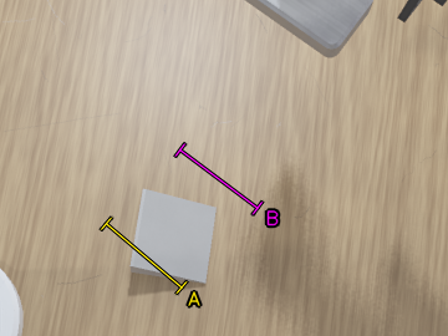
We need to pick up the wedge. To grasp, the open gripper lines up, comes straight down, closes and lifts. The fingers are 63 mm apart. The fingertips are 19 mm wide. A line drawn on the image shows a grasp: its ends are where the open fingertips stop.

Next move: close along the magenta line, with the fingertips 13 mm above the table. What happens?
The fingers miss it, and close on air.
